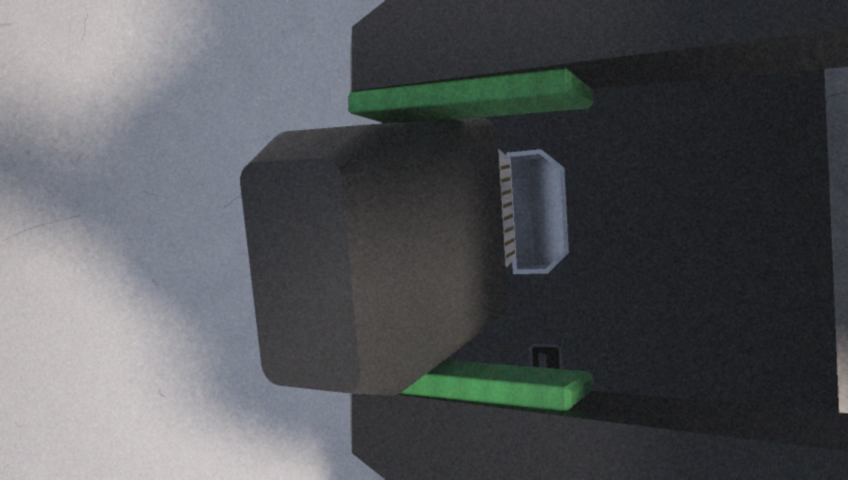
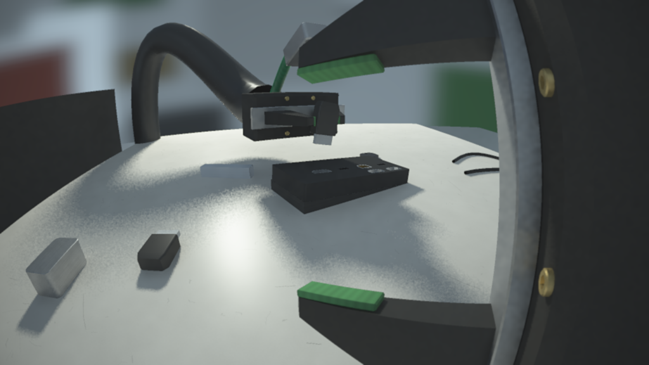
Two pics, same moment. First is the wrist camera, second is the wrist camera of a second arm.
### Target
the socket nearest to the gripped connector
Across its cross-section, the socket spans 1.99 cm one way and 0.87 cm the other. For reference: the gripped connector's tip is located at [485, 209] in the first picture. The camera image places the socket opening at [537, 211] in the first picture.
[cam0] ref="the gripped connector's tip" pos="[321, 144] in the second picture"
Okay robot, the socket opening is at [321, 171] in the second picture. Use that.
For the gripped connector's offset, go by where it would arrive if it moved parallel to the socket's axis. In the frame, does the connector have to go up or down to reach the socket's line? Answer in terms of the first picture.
It has to go down in the frame.

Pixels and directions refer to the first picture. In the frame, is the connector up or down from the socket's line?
It's up from the line in the frame.

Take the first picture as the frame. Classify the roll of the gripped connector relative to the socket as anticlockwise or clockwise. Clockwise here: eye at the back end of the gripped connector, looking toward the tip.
clockwise

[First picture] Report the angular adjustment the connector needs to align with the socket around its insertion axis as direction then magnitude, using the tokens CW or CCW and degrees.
CCW 2

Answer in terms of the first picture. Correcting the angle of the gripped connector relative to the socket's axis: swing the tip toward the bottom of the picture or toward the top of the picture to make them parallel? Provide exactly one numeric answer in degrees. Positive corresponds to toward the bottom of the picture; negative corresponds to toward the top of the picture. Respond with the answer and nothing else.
7

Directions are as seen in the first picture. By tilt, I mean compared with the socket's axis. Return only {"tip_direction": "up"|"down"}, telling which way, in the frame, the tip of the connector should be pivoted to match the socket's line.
{"tip_direction": "down"}
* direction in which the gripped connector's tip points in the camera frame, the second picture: [-0.16, 0.96, 0.24]
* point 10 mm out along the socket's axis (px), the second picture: [321, 161]
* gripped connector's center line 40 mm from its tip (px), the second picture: [327, 105]

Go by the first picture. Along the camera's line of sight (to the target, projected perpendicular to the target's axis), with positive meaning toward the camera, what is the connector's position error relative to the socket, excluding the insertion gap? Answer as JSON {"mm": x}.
{"mm": 1.8}

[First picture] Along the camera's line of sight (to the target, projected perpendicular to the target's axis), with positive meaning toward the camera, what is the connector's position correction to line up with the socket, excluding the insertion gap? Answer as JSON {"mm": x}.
{"mm": -1.8}

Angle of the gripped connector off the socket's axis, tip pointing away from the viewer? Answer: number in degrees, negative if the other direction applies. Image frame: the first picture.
0
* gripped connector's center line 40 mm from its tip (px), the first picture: [319, 270]
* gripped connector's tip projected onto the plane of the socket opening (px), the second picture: [319, 170]
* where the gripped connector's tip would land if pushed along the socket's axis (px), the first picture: [547, 206]

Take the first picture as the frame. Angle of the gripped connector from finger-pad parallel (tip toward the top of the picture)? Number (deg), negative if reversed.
10

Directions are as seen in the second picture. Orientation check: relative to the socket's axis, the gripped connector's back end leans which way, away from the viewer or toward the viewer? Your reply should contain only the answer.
away

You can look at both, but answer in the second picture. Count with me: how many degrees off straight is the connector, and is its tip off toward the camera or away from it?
4 degrees, toward the camera.

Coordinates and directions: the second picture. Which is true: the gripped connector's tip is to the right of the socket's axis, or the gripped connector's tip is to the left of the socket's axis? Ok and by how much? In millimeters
left, 1.7 mm
